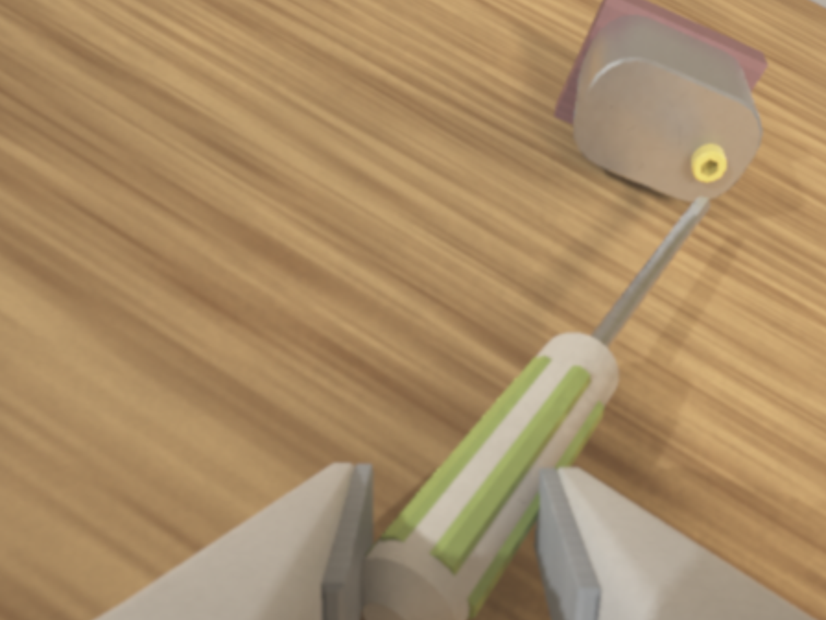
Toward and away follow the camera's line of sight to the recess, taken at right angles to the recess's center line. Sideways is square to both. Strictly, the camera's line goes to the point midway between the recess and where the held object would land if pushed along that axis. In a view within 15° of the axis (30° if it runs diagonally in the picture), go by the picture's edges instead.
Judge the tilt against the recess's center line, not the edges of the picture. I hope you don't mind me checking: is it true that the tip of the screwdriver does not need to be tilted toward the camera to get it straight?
No

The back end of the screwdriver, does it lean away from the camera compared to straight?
No

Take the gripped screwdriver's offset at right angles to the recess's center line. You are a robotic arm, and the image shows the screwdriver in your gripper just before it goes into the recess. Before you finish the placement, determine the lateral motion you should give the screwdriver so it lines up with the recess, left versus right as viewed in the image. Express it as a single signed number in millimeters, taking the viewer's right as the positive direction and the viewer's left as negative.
+3 mm

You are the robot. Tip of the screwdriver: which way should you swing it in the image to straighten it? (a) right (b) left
b

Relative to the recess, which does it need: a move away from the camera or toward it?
toward
